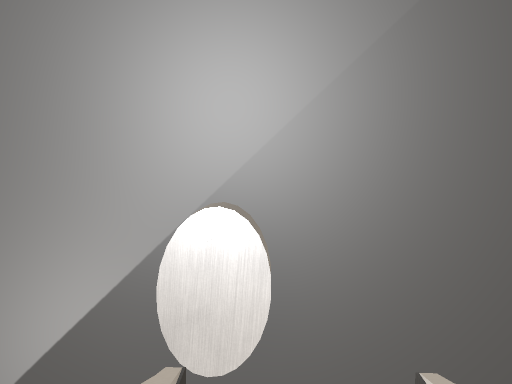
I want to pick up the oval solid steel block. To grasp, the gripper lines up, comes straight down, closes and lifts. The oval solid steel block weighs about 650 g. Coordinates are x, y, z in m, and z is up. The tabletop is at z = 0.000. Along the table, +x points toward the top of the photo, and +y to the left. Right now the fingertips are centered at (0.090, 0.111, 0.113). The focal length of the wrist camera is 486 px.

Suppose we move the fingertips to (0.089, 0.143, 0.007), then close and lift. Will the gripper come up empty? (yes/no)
no

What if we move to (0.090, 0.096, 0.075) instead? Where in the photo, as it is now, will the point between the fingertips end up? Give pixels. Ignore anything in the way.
(333, 333)

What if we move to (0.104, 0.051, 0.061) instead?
(445, 286)
